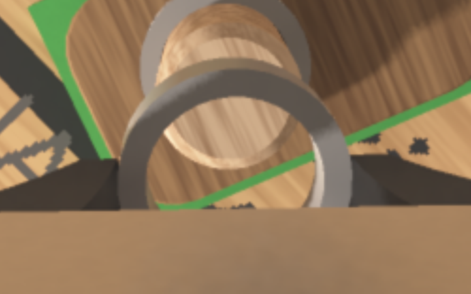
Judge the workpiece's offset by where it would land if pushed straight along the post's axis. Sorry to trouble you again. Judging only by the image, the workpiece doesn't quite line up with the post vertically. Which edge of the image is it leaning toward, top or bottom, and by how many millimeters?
Bottom, 6.1 mm
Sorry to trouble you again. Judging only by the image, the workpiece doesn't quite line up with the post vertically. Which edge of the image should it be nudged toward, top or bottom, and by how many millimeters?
Top, 6.1 mm
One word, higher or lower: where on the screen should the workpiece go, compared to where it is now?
higher
